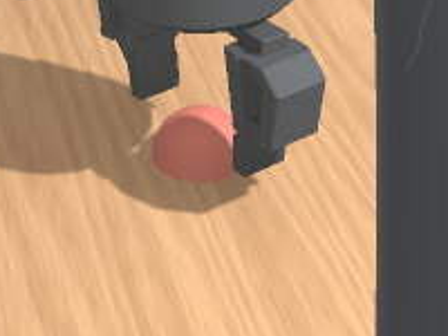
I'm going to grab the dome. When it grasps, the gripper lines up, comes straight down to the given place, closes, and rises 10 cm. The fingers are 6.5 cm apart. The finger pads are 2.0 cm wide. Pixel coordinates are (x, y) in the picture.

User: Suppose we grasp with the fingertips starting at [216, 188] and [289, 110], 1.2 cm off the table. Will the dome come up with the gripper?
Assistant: No
